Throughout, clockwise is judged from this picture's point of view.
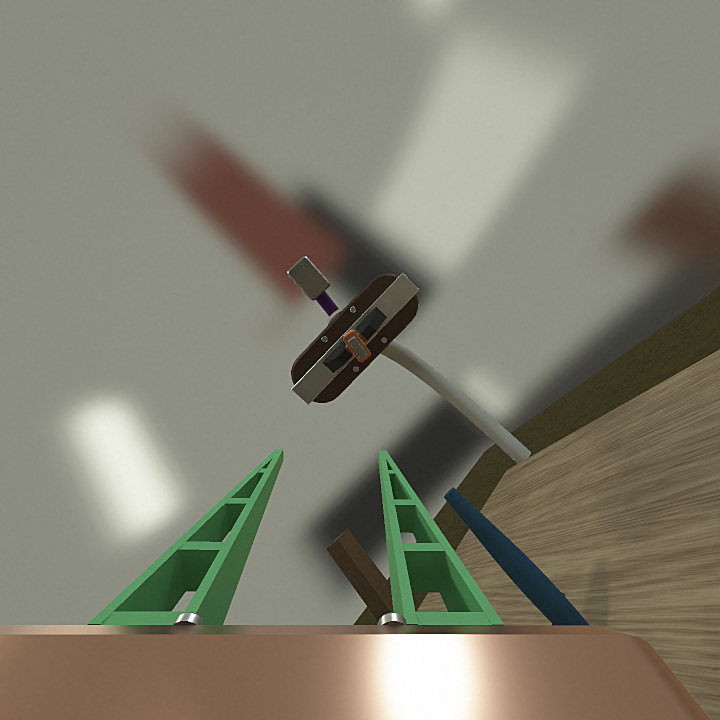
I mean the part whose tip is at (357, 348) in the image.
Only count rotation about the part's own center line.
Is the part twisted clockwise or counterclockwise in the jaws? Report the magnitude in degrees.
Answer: clockwise, 10°
